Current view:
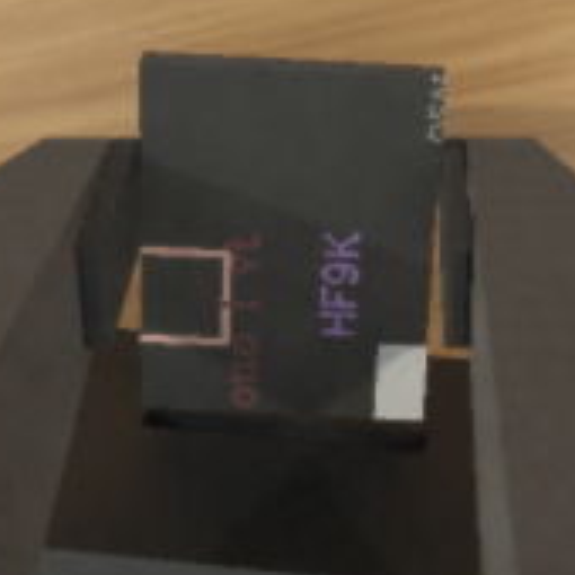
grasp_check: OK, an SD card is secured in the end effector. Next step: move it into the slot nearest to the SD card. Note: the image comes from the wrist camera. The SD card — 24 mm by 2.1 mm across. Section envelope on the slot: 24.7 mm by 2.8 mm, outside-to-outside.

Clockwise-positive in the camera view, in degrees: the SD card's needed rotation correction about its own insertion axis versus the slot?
8°
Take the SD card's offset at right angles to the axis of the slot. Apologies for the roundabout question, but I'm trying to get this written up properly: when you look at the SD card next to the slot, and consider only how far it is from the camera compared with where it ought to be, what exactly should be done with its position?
Move it closer to the camera
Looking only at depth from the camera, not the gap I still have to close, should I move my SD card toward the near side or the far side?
Toward the near side.
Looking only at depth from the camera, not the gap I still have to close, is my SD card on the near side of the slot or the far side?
It's on the far side.
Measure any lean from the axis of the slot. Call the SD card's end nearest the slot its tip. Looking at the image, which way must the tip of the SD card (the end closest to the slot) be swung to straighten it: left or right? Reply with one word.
right
